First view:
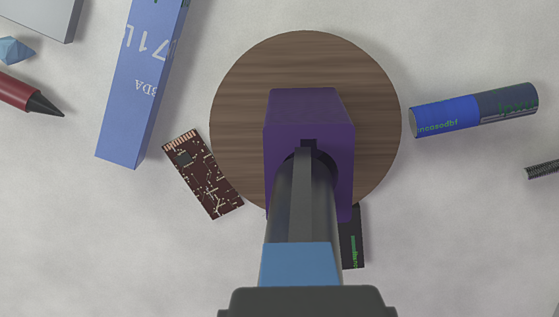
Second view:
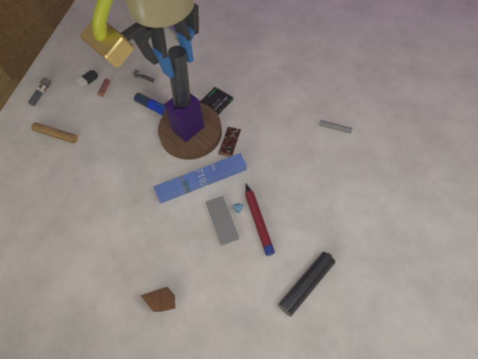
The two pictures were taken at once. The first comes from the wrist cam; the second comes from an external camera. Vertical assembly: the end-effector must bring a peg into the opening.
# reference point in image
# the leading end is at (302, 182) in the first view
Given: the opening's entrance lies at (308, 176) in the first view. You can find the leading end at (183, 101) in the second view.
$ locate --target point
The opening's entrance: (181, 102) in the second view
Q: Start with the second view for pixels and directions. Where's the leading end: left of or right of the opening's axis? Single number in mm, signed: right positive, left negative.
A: 2.4
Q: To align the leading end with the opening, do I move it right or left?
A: Left
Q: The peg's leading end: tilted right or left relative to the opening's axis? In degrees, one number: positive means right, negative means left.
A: -5
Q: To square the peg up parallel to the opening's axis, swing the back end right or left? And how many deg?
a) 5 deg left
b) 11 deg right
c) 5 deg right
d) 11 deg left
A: a
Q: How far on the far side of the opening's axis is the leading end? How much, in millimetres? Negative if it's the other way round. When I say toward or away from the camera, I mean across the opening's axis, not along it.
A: -1.4
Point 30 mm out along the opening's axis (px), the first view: (312, 211)
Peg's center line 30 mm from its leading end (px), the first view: (301, 225)
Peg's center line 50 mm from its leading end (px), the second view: (180, 77)
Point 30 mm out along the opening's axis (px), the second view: (178, 89)
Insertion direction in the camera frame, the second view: [0.04, 0.48, 0.88]
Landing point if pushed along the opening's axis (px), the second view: (183, 102)
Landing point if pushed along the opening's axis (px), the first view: (302, 179)
